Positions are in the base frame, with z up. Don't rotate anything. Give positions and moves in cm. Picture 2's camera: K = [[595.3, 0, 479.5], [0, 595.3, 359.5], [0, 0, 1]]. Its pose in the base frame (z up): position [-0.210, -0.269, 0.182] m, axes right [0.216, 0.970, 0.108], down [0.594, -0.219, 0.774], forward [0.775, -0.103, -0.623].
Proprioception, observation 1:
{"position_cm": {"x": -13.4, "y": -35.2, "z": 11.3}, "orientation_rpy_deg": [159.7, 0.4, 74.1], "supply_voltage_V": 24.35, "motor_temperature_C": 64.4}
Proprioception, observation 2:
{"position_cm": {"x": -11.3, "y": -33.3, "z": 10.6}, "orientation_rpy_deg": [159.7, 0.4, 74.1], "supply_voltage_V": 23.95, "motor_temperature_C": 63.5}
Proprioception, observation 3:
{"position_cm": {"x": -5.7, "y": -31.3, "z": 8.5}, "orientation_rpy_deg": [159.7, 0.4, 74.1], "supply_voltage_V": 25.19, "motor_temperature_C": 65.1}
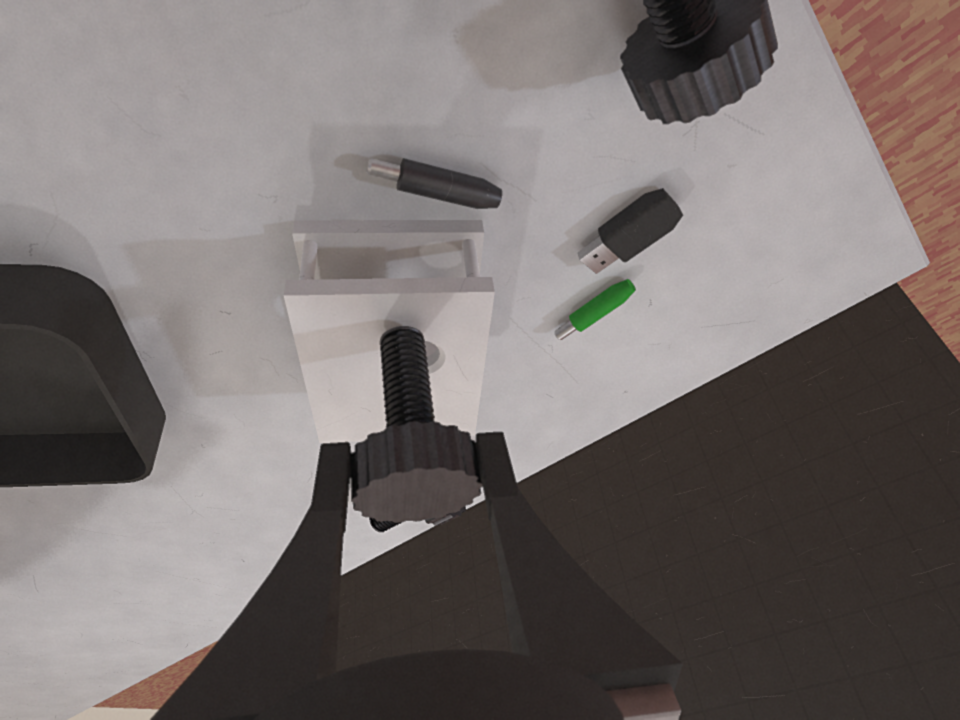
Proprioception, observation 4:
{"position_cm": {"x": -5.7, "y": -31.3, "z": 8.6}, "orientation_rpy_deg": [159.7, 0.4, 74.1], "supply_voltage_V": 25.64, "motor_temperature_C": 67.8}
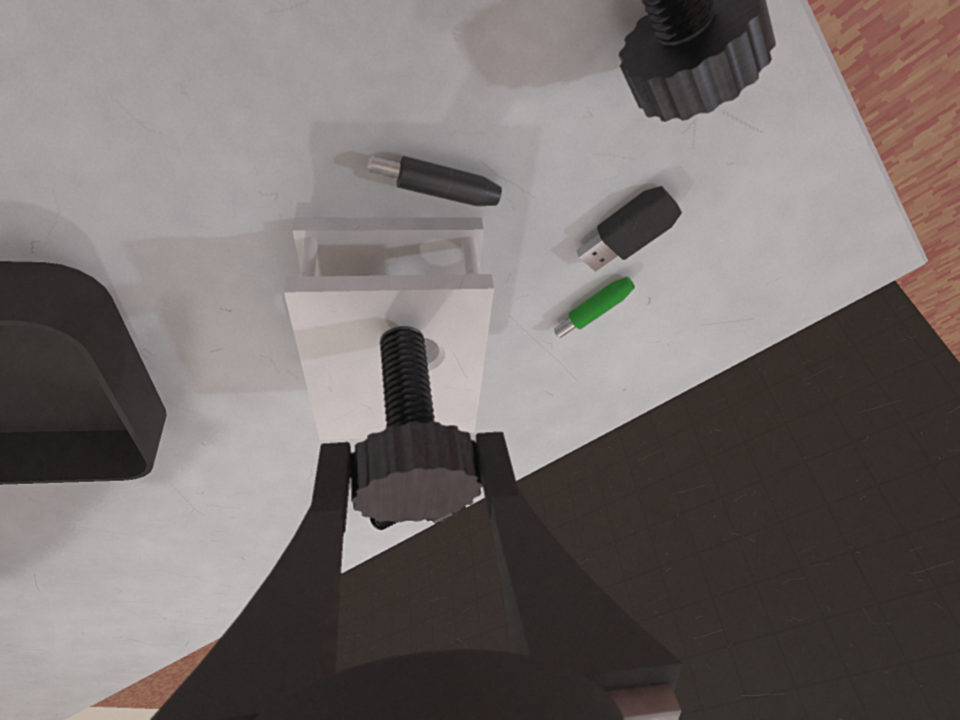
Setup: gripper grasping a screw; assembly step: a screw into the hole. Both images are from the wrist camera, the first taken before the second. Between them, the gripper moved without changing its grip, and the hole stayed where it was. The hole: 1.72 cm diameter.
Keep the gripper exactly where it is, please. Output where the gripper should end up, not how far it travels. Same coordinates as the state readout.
{"x": -5.7, "y": -31.3, "z": 8.6}
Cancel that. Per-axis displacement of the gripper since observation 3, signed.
{"x": 0.0, "y": 0.0, "z": 0.1}
